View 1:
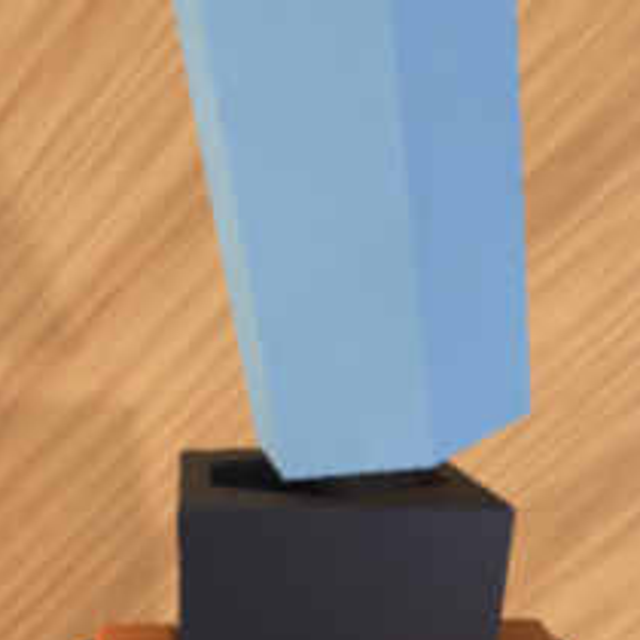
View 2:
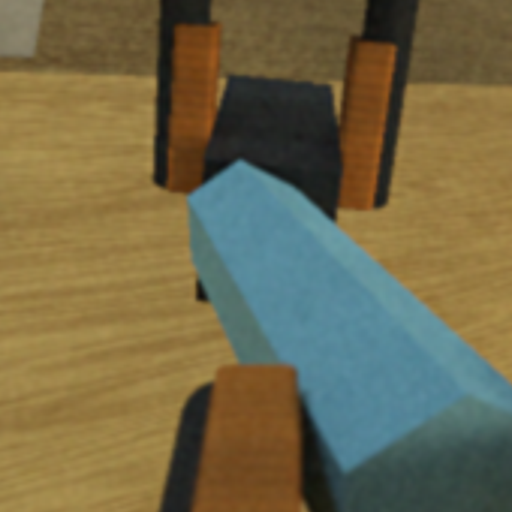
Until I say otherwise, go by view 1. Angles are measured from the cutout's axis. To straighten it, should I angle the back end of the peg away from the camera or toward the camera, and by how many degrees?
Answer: Away from the camera, 9 degrees
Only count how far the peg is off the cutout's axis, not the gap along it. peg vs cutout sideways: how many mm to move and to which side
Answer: 5.8 mm, left
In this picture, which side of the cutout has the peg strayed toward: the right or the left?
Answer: It has strayed toward the right.
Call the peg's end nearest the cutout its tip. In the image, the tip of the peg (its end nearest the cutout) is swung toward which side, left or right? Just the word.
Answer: right
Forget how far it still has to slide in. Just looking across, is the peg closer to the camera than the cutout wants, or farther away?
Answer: closer
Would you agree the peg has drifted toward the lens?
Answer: Yes
